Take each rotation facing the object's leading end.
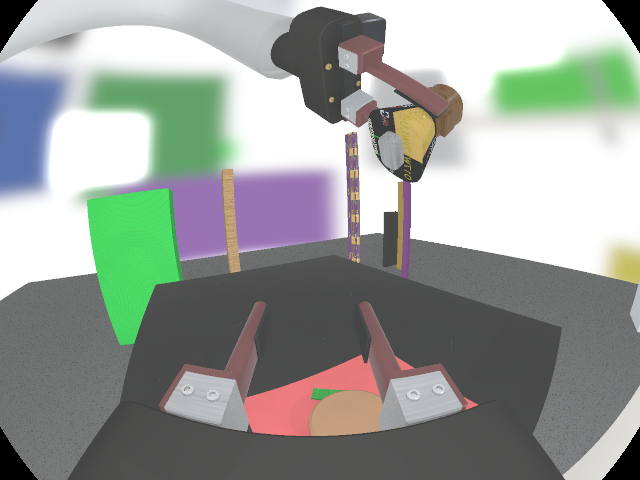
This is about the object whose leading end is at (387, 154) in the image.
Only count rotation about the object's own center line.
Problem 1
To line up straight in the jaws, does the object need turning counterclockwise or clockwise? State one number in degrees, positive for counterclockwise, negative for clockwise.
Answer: -19

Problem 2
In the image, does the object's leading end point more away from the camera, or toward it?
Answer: Toward
